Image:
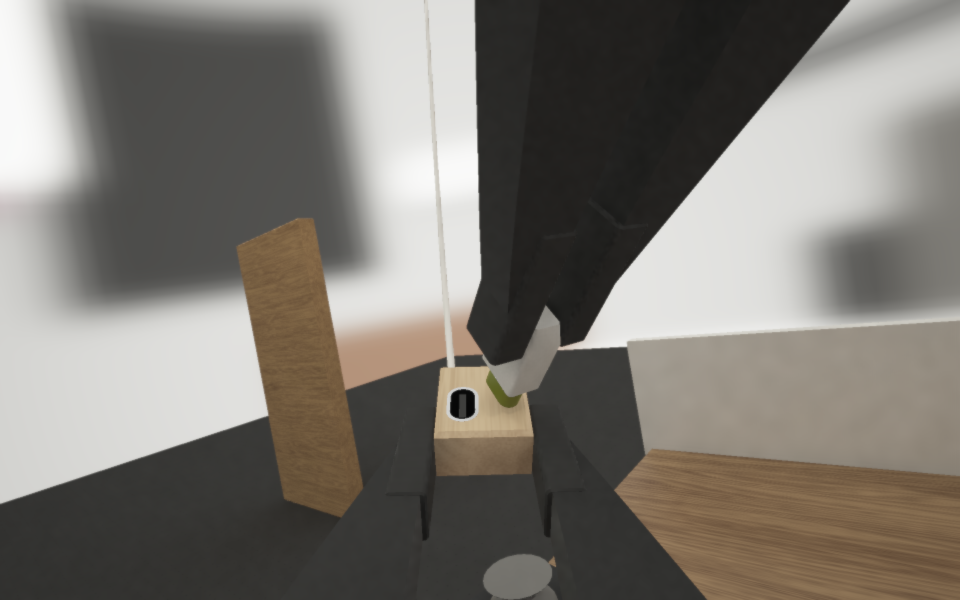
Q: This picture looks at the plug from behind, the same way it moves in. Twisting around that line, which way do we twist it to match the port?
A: Clockwise.
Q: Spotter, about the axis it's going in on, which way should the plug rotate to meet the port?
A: Clockwise
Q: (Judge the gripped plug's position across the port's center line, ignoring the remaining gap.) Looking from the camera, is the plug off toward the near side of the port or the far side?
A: Far side
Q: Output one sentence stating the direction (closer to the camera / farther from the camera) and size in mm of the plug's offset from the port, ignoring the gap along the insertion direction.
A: The plug is 1.5 mm farther from the camera.
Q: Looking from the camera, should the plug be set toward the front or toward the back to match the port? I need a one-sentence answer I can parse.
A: It should be set toward the front.
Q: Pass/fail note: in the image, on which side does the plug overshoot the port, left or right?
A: Right
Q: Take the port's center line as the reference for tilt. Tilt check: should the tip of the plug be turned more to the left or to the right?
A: right
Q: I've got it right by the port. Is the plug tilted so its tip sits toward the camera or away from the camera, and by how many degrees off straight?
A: Tip away from the camera, 14°
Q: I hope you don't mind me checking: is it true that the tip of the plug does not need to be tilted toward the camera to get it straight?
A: No
